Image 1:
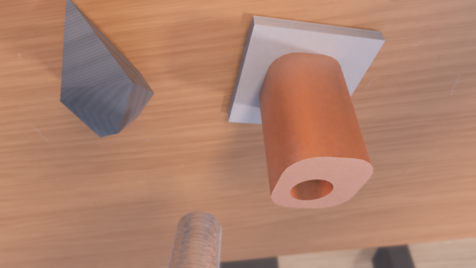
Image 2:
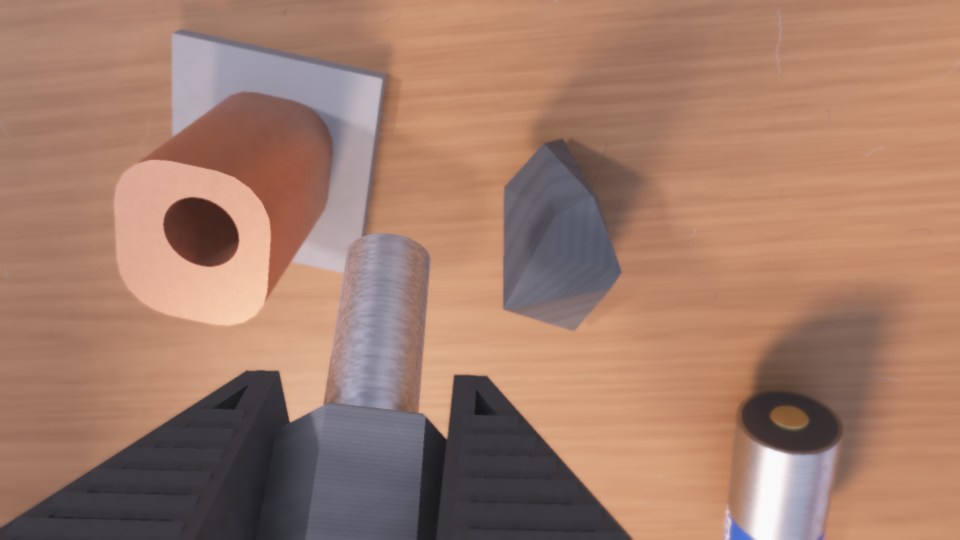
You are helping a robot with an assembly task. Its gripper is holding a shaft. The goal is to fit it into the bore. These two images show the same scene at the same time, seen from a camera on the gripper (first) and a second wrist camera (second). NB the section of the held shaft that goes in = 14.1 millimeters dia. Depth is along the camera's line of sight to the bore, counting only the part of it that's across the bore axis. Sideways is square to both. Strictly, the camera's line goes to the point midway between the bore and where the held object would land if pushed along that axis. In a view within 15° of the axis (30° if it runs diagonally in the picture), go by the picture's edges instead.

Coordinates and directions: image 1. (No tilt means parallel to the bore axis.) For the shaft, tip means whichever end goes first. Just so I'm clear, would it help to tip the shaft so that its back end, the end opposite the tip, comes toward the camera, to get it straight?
No

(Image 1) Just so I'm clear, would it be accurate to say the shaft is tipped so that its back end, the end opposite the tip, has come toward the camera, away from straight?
Yes

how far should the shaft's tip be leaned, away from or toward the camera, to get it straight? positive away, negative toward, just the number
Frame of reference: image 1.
-27°

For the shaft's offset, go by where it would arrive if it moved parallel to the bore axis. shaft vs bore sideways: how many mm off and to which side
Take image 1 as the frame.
37.5 mm, left
